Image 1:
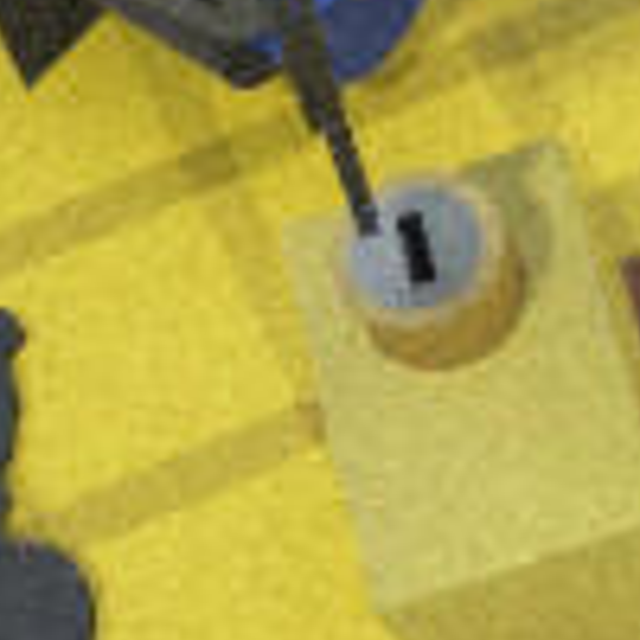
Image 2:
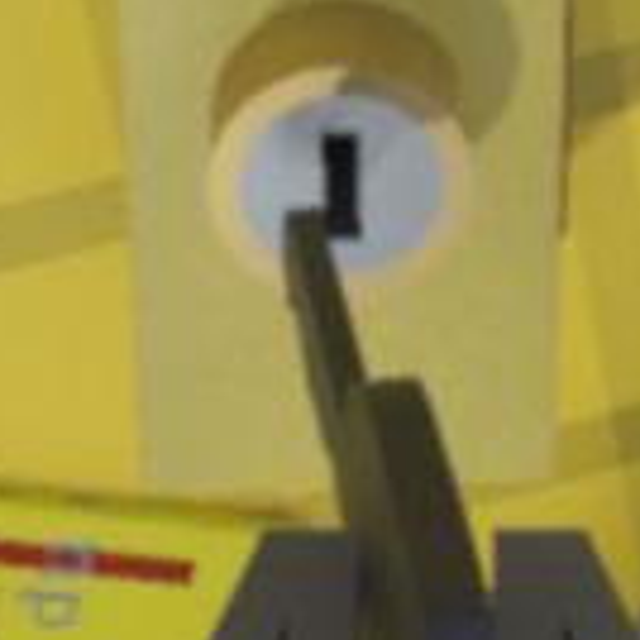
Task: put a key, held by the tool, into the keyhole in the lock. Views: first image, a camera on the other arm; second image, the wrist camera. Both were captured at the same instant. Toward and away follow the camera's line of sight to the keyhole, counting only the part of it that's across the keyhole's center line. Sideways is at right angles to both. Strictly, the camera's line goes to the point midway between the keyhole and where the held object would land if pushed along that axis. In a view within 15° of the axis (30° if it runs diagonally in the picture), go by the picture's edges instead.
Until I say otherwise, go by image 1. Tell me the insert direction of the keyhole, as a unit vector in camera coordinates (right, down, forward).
[0.12, 0.38, 0.92]
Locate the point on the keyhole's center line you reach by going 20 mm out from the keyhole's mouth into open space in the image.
[358, 151]
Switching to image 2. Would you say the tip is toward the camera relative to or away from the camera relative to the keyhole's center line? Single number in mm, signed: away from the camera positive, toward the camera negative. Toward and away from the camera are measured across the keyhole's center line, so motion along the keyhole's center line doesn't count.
0
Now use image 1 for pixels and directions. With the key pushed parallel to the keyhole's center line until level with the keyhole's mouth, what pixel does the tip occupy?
[387, 255]
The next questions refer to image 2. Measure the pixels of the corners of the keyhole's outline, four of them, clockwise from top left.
[320, 131], [360, 130], [361, 240], [322, 241]
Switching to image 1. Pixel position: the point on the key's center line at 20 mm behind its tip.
[331, 112]
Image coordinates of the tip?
[367, 223]
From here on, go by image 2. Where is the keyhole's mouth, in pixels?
[341, 186]
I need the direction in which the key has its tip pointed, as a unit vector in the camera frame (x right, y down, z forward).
[-0.18, -0.33, 0.93]
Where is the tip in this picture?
[297, 238]
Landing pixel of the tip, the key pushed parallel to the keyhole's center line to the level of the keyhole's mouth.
[297, 183]
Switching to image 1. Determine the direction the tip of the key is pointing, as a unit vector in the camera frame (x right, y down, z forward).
[0.00, 0.43, 0.91]
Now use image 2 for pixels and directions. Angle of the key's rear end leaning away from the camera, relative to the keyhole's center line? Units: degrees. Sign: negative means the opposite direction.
-1
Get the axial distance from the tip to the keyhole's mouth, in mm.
7 mm
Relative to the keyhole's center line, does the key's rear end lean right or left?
Right
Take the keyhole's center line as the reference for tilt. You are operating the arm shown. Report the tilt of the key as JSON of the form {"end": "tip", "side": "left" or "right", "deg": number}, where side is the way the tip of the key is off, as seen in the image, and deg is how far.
{"end": "tip", "side": "left", "deg": 7}
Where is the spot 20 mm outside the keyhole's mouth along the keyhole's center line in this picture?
[348, 354]
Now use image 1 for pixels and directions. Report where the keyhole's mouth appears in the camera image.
[416, 248]
